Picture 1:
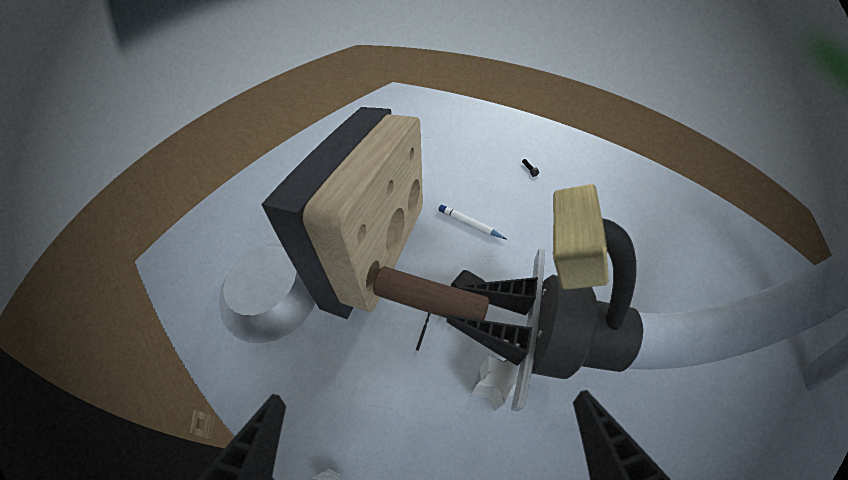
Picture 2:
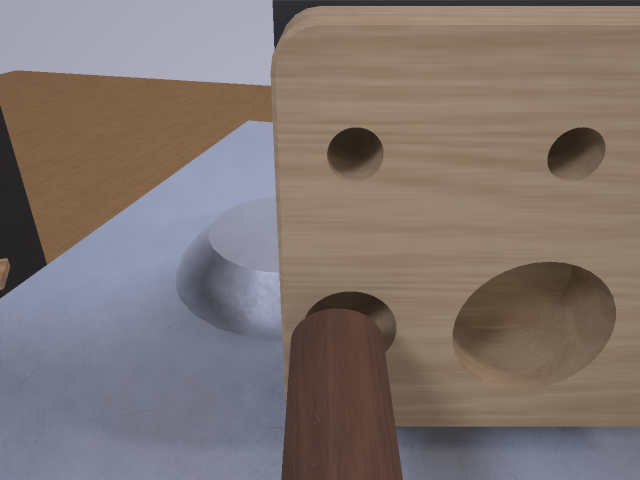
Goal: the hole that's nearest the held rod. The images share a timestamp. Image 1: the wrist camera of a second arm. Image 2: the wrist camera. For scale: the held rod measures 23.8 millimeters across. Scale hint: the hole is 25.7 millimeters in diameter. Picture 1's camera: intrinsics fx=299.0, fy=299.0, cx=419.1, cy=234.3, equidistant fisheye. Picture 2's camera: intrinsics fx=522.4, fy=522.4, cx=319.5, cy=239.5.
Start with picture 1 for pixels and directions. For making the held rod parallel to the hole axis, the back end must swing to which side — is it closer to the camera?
yes

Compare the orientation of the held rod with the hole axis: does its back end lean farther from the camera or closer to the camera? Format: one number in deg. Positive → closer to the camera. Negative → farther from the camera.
-4

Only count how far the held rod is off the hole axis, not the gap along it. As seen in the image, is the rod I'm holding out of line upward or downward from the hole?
downward

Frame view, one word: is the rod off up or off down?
down

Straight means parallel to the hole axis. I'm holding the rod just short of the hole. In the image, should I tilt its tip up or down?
Down

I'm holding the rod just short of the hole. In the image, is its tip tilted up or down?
Up

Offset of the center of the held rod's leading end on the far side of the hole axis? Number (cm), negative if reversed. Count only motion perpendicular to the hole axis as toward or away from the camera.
-0.37

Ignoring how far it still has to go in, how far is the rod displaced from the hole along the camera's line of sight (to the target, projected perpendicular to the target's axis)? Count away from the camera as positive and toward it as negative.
-3.7 mm
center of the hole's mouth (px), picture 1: (373, 275)
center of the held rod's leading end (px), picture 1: (378, 280)
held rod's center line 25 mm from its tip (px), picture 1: (408, 290)
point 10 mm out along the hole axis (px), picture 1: (384, 279)
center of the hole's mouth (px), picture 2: (349, 330)
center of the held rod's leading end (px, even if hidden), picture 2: (336, 339)
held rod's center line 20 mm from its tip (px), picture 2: (338, 401)
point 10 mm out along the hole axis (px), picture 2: (351, 355)
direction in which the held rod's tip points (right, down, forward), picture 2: [0.00, -0.55, 0.84]
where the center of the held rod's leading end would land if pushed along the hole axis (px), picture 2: (336, 324)
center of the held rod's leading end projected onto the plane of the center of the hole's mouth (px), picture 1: (370, 278)
